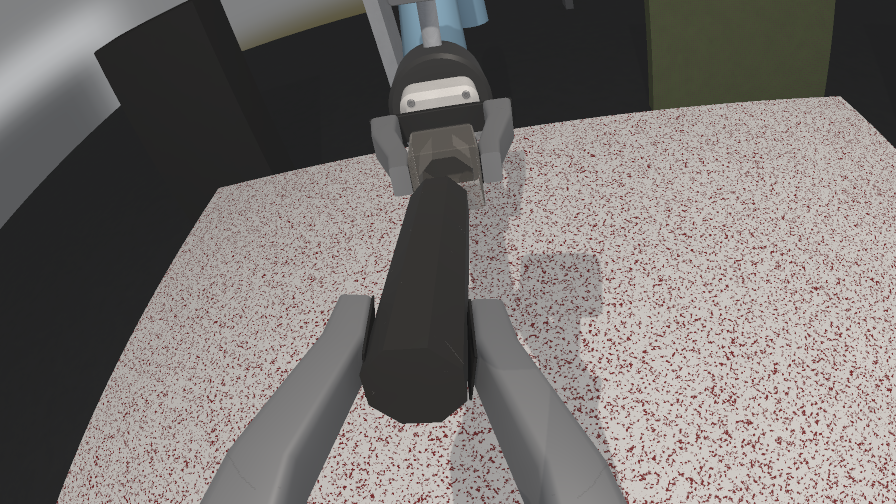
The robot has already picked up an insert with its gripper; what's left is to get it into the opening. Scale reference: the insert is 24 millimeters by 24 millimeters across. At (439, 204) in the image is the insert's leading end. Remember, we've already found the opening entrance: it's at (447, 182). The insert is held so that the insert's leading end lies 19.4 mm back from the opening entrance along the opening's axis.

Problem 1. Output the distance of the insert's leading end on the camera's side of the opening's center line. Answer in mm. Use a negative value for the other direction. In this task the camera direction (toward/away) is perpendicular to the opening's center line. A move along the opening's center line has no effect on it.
-0.9
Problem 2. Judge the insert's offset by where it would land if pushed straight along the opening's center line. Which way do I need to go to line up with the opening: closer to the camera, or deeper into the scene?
Closer to the camera.
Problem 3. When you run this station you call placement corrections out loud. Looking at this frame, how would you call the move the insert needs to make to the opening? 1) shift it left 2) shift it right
2
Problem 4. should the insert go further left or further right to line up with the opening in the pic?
further right
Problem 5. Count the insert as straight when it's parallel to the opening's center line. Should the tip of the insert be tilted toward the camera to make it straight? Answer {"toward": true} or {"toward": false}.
{"toward": true}
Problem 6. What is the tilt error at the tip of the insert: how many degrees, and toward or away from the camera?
5° away from the camera
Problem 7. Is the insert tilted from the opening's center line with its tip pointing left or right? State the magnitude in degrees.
right, 4°
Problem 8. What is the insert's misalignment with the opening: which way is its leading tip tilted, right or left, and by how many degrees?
Right, 4 degrees
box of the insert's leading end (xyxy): [411, 176, 468, 230]
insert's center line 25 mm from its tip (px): (436, 229)
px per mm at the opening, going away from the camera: 2.0
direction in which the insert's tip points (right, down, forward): [0.04, -0.47, 0.88]
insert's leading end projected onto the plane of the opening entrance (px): (439, 185)
